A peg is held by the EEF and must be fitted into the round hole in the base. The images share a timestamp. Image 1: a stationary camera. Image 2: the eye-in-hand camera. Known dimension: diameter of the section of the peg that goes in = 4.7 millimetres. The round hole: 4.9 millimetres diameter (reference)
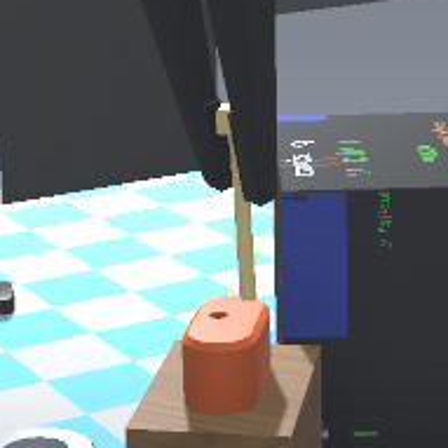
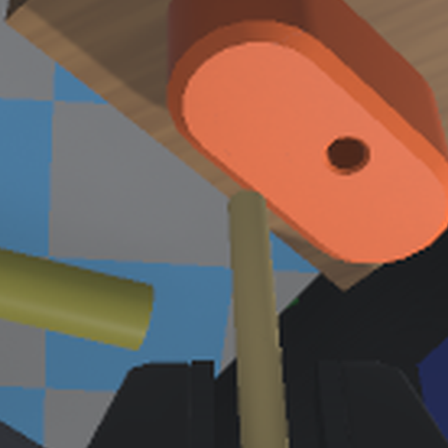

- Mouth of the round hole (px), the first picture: (218, 315)
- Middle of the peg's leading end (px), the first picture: (248, 298)
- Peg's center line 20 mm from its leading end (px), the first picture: (244, 231)
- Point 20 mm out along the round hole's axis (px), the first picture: (216, 248)
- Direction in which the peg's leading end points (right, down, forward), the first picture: [0.07, 0.96, 0.29]
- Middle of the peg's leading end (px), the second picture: (247, 205)
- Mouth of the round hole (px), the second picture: (346, 155)
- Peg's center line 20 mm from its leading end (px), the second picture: (255, 312)
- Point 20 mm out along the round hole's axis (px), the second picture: (363, 259)
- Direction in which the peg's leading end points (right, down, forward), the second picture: [-0.02, -0.70, 0.71]
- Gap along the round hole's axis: 7.9 mm
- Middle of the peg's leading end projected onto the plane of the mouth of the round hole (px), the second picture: (244, 166)
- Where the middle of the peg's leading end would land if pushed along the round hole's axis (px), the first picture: (249, 325)

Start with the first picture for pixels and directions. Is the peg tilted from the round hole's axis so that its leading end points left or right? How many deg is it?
2° right

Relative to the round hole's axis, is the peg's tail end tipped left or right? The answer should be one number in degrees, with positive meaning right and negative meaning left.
-2

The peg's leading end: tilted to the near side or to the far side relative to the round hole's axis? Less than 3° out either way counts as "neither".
neither

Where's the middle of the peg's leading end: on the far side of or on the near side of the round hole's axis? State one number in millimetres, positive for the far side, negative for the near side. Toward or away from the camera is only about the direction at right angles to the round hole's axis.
-9.3

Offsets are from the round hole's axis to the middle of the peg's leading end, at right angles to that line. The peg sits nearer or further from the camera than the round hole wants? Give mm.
Nearer, 9.3 mm.

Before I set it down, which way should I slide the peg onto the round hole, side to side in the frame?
Left

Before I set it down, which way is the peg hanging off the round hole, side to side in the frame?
Right

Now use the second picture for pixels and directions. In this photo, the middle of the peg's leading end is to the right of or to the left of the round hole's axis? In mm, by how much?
12.7 mm left
